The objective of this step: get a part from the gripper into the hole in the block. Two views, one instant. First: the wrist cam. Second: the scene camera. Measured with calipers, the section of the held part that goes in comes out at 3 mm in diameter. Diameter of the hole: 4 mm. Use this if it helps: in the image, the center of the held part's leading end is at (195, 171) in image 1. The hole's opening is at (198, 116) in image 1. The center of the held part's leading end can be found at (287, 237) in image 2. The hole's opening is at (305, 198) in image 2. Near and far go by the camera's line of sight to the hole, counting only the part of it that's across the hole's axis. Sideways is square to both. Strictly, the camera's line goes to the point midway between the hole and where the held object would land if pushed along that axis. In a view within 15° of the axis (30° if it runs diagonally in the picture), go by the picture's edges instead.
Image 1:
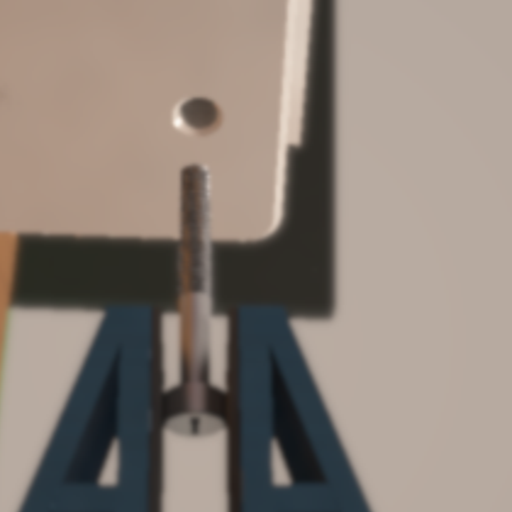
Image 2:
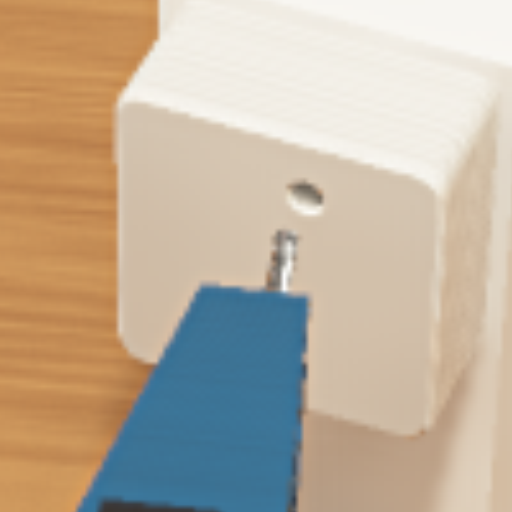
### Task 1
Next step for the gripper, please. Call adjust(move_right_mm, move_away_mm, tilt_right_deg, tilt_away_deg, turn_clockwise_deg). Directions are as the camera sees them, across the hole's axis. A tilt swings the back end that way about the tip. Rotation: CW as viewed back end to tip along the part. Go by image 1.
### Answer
adjust(-0.1, -0.6, -3, -14, 0)
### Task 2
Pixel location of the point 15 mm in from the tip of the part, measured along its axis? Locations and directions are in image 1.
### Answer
(195, 306)
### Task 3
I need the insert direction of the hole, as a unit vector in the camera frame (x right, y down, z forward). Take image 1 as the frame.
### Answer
[0.05, -0.74, 0.67]
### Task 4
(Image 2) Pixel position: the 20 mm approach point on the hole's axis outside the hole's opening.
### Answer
(245, 300)
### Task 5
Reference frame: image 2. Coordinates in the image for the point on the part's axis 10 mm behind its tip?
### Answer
(276, 289)
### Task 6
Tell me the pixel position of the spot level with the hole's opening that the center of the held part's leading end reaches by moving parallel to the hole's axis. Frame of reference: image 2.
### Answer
(309, 199)
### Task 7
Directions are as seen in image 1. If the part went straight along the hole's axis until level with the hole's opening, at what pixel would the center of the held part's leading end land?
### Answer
(198, 121)
